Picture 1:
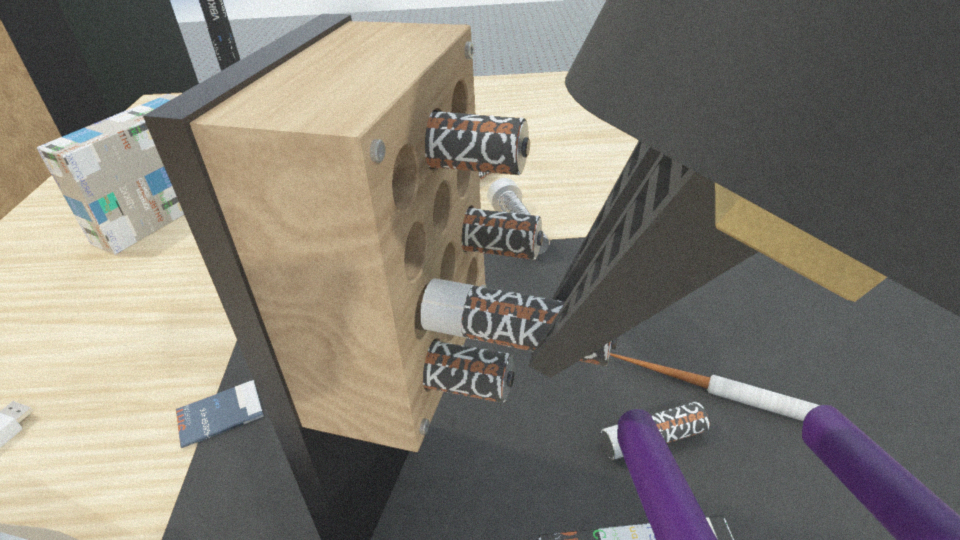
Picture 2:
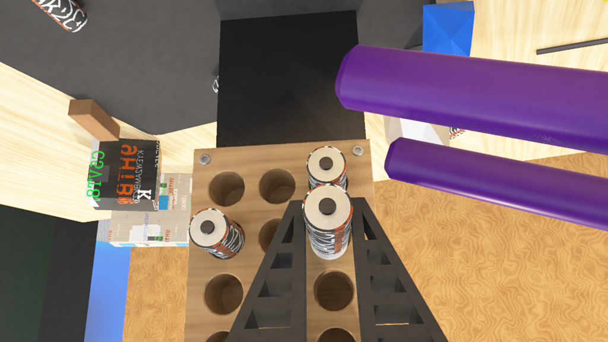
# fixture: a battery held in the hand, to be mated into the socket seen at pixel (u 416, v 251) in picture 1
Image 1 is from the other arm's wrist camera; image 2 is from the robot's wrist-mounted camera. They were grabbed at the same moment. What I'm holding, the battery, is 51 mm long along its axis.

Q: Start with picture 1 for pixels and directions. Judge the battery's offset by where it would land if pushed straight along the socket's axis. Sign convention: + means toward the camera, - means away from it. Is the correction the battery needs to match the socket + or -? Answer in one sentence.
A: The correction is +.
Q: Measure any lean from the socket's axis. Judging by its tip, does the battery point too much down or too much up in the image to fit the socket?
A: up
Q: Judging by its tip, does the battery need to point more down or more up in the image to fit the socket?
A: down
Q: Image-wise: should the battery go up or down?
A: Up
